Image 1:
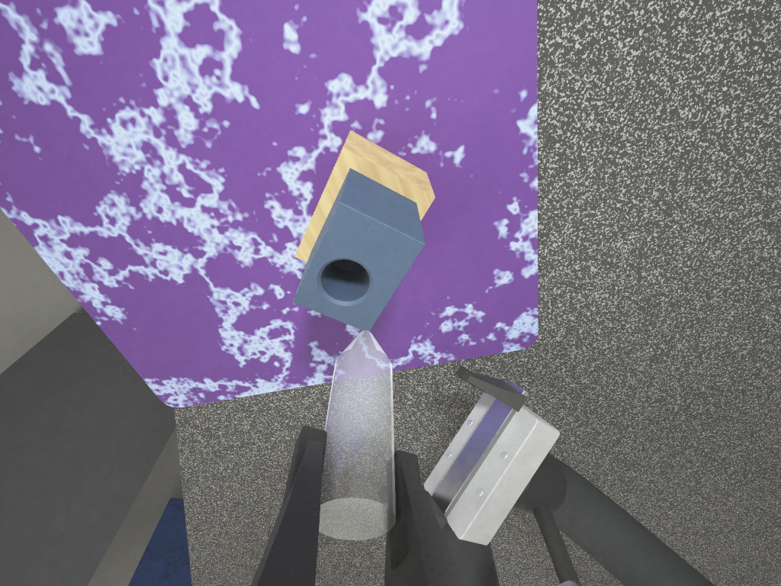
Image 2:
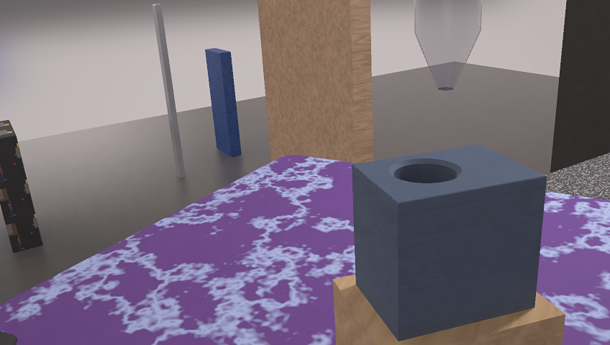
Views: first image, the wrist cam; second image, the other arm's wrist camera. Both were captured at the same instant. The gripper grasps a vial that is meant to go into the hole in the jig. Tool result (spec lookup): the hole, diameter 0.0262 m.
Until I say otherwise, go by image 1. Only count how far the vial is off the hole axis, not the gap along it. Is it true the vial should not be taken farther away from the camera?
Yes
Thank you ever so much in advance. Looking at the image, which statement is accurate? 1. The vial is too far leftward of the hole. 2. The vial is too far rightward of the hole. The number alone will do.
2
